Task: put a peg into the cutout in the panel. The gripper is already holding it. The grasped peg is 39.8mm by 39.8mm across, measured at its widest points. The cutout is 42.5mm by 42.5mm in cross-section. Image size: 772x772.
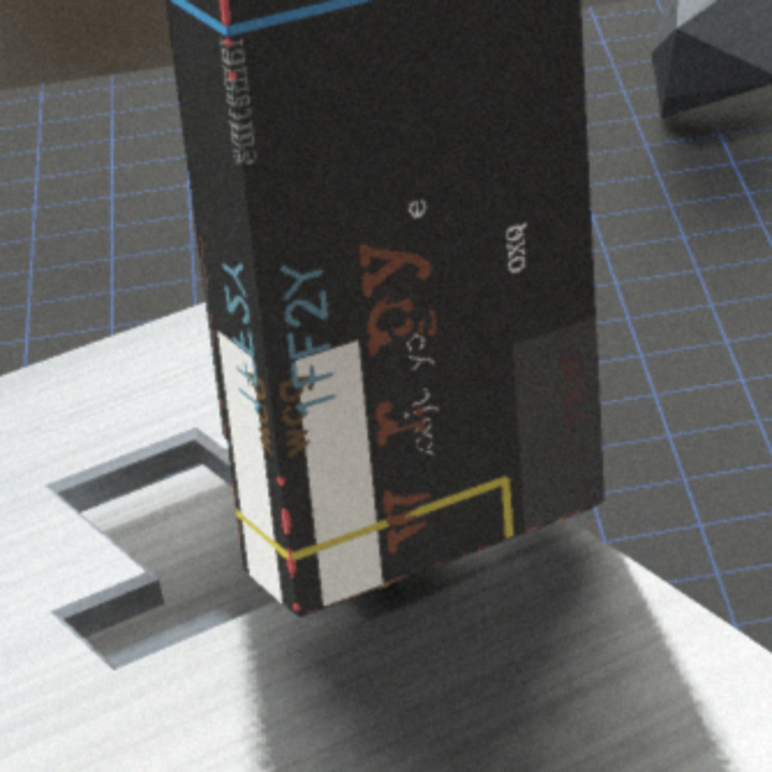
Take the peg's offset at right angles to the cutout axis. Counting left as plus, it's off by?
-19 mm
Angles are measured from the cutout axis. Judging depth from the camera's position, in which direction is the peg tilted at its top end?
Toward the camera's position
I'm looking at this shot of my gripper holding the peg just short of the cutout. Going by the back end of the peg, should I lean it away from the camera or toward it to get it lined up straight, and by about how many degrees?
Away from the camera, 1.7°
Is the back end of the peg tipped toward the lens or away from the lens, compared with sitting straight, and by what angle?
Toward the lens, 1.7°
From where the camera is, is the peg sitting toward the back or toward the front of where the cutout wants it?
front
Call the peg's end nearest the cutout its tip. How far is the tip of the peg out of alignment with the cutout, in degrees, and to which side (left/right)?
4.3 degrees, left
